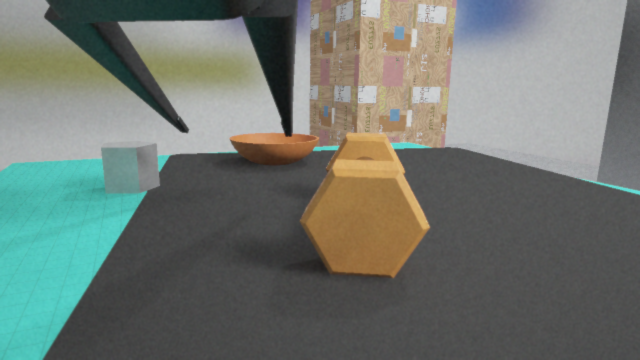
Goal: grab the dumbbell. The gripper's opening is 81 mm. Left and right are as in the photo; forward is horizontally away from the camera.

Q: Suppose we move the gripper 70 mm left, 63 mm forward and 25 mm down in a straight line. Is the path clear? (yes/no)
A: no
